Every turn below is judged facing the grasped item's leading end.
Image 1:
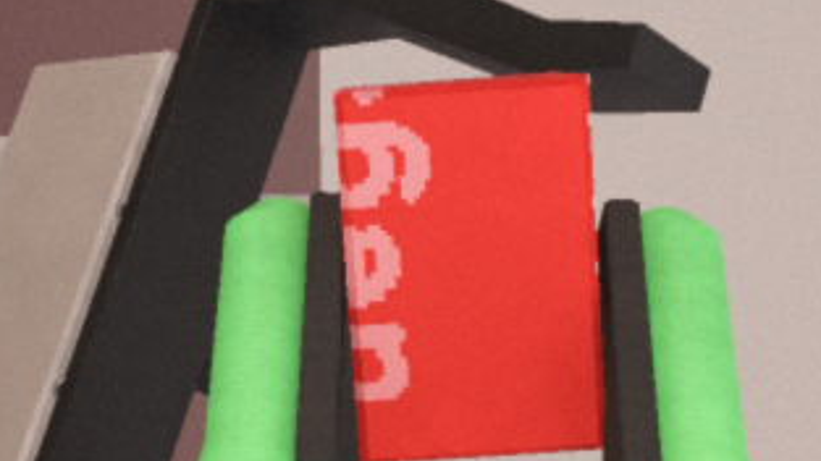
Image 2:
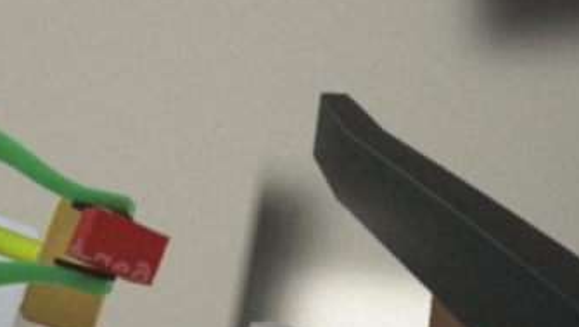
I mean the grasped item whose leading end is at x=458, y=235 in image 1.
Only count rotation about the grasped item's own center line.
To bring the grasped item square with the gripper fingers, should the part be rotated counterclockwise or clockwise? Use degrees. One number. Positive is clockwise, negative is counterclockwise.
-5

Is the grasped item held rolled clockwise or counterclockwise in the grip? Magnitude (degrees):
5° clockwise
